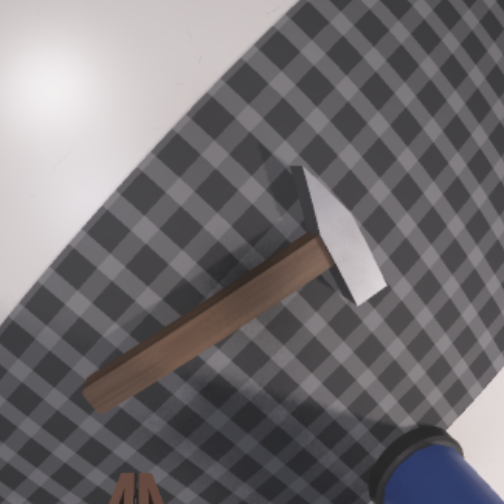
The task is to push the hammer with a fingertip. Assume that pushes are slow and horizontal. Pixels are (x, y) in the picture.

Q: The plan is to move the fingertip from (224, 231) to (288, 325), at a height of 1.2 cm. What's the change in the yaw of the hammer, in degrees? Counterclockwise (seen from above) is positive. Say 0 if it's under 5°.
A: 41
